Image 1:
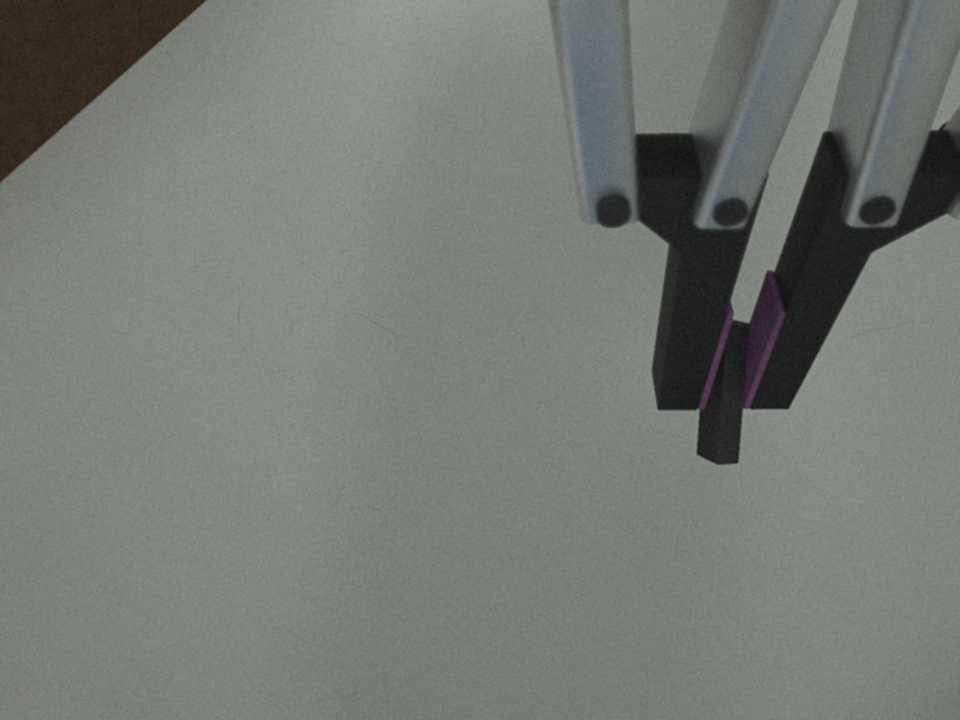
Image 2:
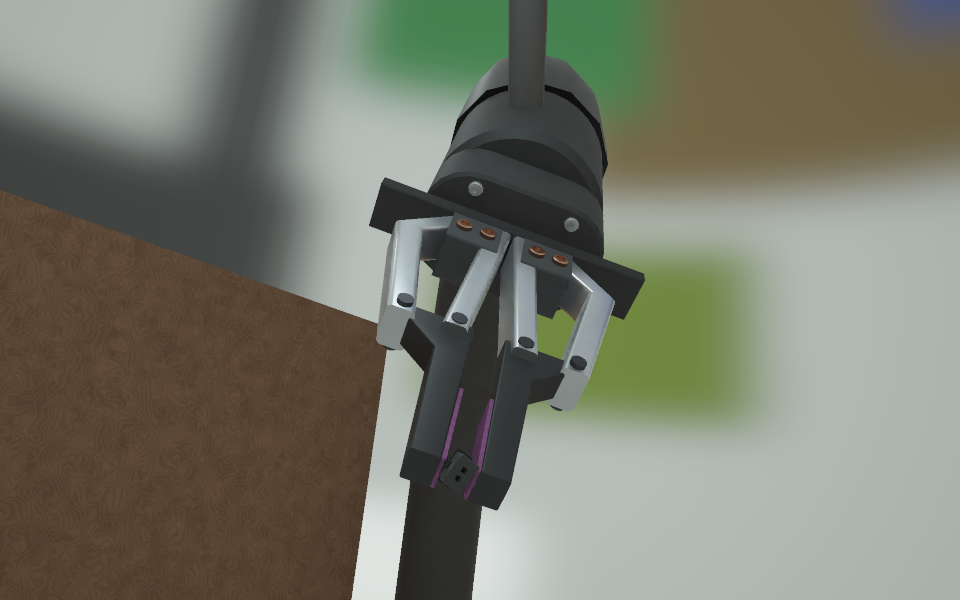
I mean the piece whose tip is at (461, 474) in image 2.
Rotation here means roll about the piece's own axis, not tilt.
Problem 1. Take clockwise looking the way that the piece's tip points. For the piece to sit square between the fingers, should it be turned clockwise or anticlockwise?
clockwise

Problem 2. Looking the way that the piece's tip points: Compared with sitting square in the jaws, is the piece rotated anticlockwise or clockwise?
anticlockwise

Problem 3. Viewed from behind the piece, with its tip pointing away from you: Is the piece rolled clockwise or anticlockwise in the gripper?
anticlockwise

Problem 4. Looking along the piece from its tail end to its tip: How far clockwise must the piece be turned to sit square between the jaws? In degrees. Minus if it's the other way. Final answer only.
19
